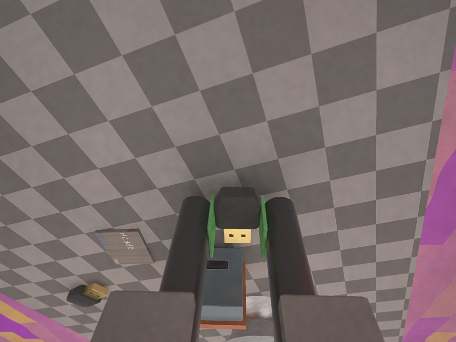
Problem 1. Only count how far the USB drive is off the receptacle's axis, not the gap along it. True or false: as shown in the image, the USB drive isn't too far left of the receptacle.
True
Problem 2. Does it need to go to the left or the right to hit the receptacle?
left
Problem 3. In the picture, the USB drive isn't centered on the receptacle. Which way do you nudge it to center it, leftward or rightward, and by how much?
Leftward, 11 mm
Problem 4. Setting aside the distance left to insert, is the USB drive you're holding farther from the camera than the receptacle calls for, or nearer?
Nearer
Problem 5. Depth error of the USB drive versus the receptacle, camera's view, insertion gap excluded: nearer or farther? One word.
nearer
